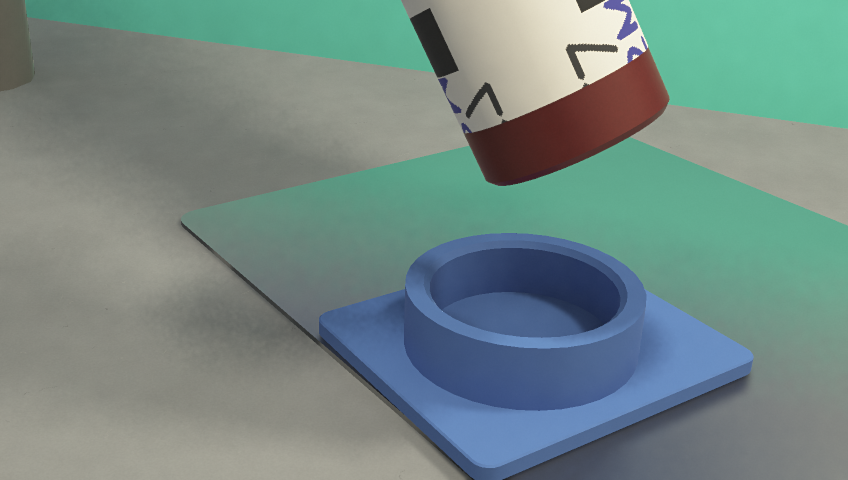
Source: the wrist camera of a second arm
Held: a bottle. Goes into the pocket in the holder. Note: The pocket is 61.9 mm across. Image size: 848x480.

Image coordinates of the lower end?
x=578, y=144
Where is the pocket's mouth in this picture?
x=524, y=284
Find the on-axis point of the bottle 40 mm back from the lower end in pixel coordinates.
x=520, y=15
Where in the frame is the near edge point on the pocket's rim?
x=518, y=333
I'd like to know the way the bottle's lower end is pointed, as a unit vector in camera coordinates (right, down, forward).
[0.43, 0.88, 0.18]
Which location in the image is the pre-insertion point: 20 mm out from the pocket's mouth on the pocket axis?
x=529, y=228
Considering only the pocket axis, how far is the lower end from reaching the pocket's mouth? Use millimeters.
55 mm
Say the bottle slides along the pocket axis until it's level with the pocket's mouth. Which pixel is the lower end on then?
x=561, y=310
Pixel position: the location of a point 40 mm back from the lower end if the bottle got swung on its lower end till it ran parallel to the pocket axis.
x=592, y=5
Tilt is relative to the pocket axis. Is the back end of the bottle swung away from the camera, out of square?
Yes
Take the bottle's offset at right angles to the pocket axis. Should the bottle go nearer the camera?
No
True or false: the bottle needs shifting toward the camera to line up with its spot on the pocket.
False
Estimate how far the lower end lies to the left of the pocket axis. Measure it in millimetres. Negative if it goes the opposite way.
-12
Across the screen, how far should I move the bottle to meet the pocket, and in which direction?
12 mm to the left
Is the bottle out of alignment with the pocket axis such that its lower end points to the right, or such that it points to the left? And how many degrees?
right, 29.0 degrees
